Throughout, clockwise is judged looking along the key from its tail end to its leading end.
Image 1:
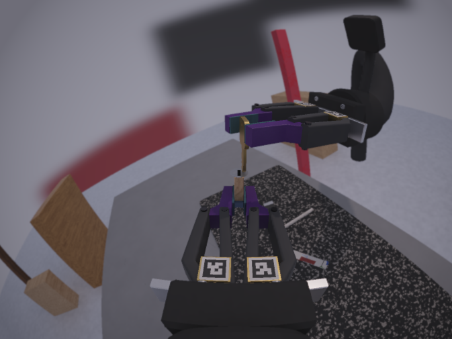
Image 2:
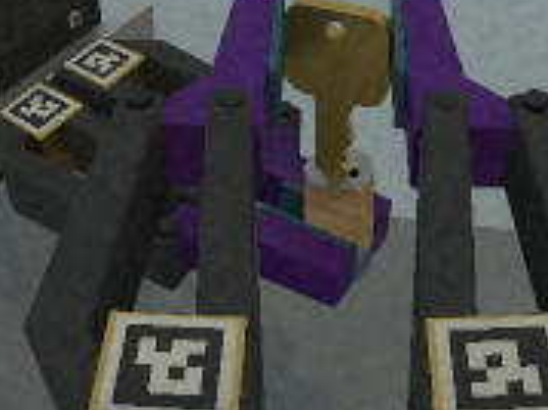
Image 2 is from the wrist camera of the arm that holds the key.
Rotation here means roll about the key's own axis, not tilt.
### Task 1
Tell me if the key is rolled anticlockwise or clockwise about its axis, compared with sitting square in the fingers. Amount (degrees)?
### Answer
clockwise, 18.9°

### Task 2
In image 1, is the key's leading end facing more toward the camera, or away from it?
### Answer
away
